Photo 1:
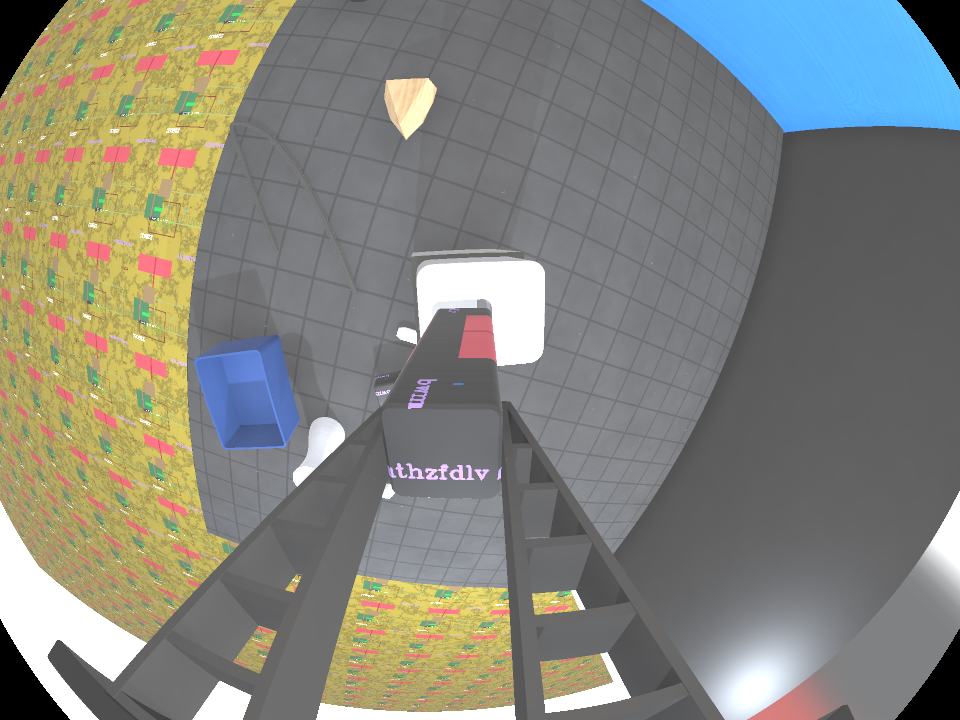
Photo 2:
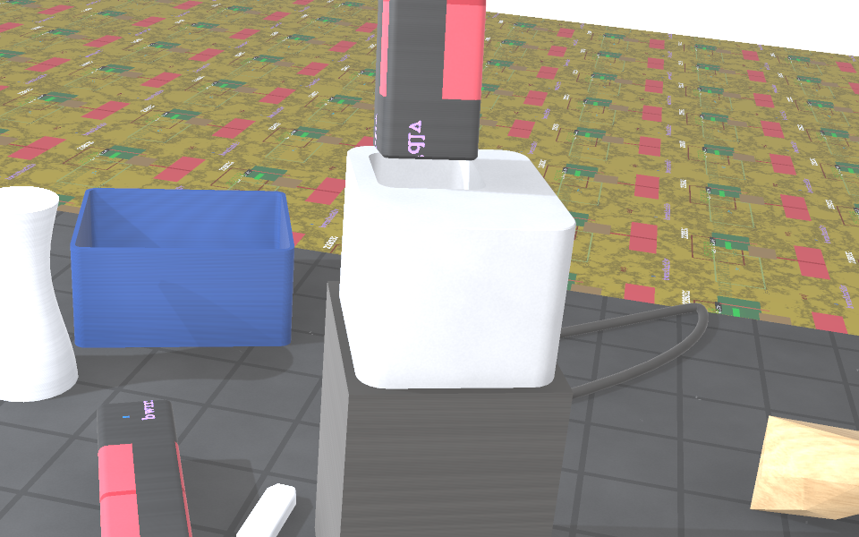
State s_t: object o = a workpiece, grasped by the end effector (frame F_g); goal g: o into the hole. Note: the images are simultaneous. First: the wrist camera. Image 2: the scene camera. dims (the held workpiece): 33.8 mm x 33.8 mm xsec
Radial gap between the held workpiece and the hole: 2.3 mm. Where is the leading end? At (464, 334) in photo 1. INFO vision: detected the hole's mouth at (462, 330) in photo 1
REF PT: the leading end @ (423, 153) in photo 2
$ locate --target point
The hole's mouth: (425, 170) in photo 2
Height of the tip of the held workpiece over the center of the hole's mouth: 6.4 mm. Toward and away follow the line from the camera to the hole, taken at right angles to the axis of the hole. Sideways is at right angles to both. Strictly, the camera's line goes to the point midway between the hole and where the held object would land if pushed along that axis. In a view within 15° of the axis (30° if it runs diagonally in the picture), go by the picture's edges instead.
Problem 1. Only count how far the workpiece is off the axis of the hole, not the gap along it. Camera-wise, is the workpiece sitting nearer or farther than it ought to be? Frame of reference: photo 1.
farther
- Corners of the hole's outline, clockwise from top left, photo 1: (430, 302), (491, 298), (492, 355), (434, 360)
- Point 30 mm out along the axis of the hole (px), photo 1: (469, 343)
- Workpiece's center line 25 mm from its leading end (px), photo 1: (461, 347)
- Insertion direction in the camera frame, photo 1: [-0.19, -0.33, 0.93]
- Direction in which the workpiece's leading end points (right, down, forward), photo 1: [0.00, -0.34, 0.94]
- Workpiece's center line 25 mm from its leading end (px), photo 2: (427, 82)
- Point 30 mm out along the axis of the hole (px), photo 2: (432, 88)
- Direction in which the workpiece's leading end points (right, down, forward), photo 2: [-0.05, 0.97, 0.22]
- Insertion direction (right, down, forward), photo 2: [-0.08, 0.91, 0.40]
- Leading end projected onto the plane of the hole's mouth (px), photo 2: (422, 170)
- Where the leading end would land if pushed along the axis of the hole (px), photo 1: (462, 331)
